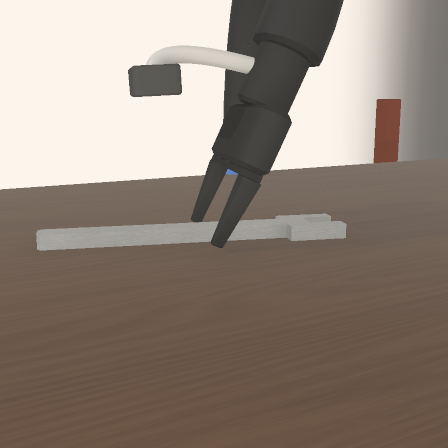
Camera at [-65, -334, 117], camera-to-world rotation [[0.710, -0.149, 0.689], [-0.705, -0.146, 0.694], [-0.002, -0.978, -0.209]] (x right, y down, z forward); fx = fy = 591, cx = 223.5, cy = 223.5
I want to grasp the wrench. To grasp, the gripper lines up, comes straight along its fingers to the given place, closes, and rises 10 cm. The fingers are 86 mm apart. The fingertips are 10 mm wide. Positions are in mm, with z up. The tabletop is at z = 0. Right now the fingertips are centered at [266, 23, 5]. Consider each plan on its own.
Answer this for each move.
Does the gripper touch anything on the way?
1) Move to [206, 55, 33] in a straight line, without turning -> No.
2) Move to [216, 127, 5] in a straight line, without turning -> Yes.
